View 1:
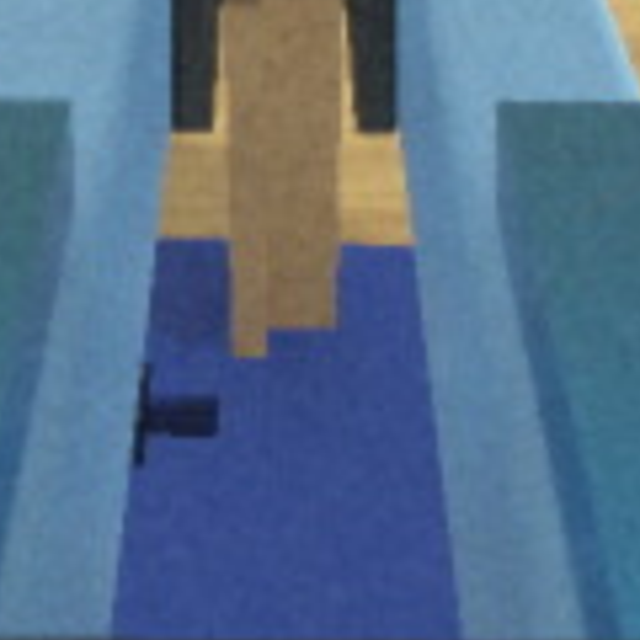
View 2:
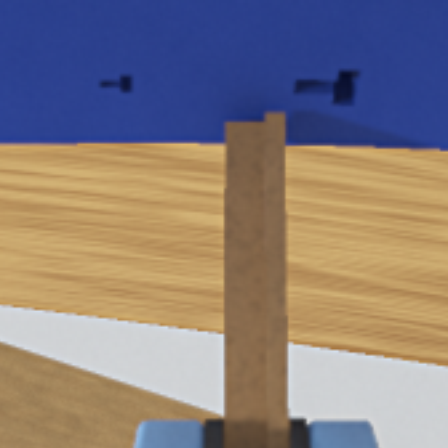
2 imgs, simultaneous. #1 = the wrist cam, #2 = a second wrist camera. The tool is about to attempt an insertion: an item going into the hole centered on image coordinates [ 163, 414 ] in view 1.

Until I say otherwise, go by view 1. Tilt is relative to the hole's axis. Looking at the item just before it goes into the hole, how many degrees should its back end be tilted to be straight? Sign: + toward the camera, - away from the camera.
+3°
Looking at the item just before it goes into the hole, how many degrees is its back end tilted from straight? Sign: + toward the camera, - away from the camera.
-3°
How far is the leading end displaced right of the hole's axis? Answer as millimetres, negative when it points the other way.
9
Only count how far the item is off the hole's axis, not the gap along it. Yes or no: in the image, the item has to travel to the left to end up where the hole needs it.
Yes
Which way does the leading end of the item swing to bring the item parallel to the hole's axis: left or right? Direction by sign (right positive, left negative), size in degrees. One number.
1
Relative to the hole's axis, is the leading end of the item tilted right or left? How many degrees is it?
1° left
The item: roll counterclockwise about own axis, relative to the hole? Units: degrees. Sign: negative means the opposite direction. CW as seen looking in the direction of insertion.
2
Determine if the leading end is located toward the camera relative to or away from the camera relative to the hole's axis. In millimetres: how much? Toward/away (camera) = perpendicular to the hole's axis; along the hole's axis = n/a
7 mm away
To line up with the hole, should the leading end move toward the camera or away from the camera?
Toward
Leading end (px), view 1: (284, 311)
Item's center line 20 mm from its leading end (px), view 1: (284, 157)
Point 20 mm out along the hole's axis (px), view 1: (150, 279)
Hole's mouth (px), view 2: (326, 87)
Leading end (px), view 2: (254, 126)
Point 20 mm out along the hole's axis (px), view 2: (332, 225)
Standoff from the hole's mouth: 1 mm
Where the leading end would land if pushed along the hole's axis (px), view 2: (254, 118)
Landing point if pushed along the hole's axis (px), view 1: (284, 319)
